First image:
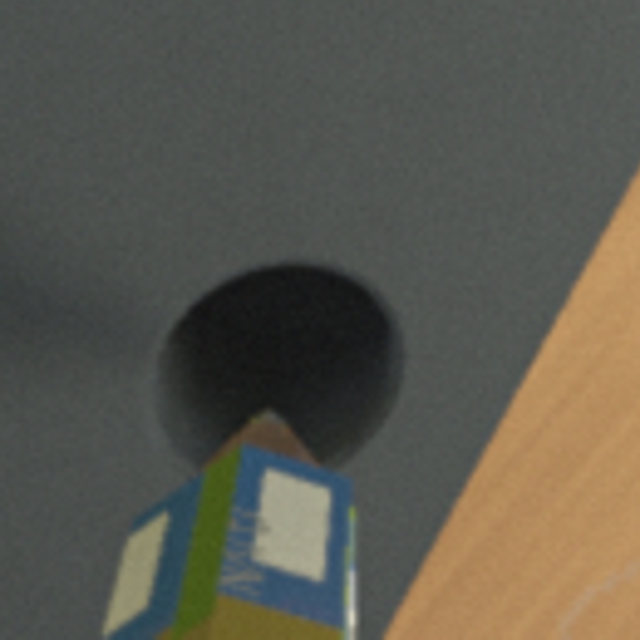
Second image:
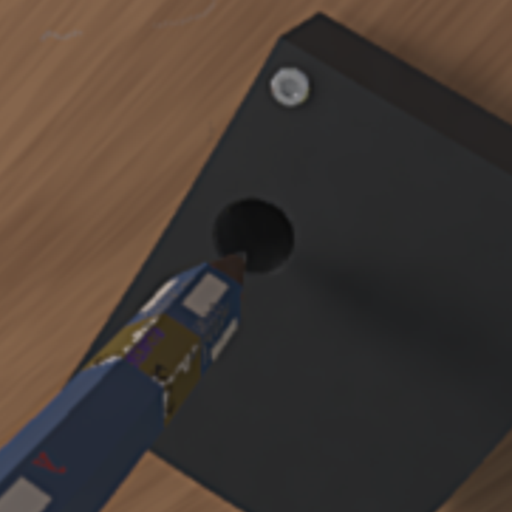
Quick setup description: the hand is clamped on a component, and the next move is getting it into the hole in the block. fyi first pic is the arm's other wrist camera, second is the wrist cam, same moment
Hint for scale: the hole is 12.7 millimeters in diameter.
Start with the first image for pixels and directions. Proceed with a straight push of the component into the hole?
Yes. It's lined up and straight, so guide it straight in.
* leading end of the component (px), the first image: [266, 421]
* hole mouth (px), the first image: [275, 375]
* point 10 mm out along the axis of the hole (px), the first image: [265, 439]
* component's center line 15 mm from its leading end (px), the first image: [249, 533]
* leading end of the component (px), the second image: [242, 254]
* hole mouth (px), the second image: [254, 238]
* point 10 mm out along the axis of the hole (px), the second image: [237, 260]
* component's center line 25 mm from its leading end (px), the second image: [188, 321]
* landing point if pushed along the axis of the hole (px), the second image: [255, 238]
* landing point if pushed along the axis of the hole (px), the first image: [273, 374]
